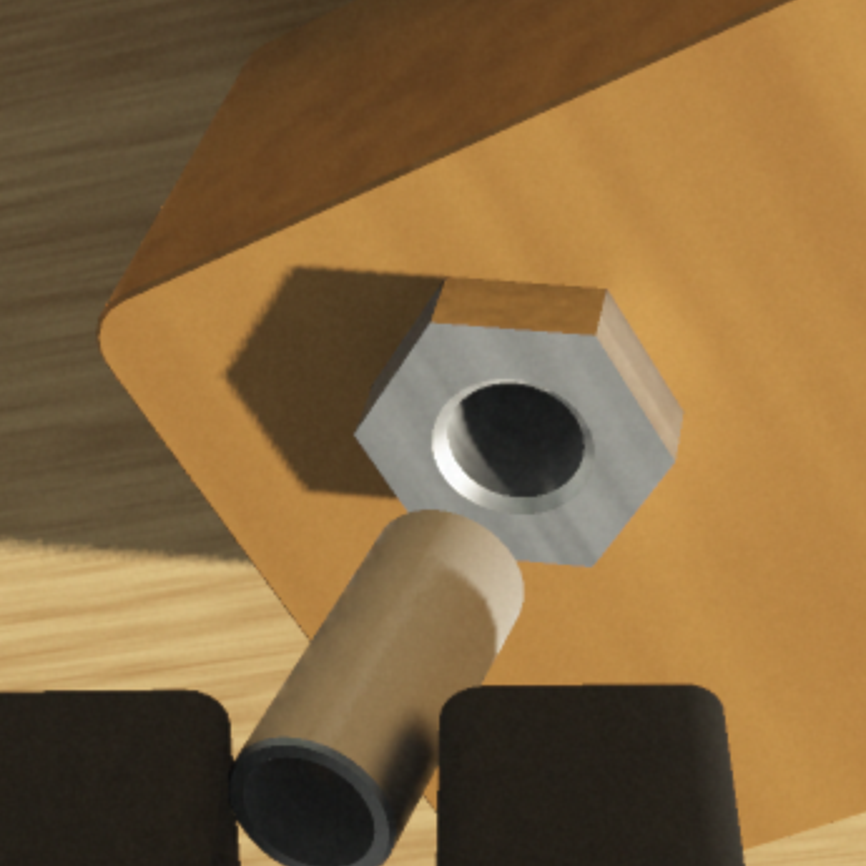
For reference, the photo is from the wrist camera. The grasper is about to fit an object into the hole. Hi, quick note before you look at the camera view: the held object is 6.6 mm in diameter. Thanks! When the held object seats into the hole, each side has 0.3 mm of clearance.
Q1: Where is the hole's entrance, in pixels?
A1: (513, 448)
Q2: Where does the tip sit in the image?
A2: (447, 576)
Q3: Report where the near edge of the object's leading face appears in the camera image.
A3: (463, 516)
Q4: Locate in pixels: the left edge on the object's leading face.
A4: (374, 547)
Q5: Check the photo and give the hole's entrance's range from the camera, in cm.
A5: 12.4 cm
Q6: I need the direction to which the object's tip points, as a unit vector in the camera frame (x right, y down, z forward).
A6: [0.30, -0.46, 0.83]
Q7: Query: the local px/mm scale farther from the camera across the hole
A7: 15.7
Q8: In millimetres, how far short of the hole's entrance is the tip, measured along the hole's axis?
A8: 23 mm
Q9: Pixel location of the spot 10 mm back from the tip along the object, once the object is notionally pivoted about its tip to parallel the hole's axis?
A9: (400, 741)
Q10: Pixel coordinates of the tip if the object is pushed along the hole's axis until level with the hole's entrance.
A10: (530, 288)
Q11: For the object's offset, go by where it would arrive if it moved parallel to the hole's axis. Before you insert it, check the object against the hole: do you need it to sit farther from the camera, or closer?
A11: Farther
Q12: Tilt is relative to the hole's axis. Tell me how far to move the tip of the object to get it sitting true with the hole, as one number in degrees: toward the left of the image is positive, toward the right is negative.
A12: 10°
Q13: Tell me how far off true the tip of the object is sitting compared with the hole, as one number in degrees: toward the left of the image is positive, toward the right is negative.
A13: -10°
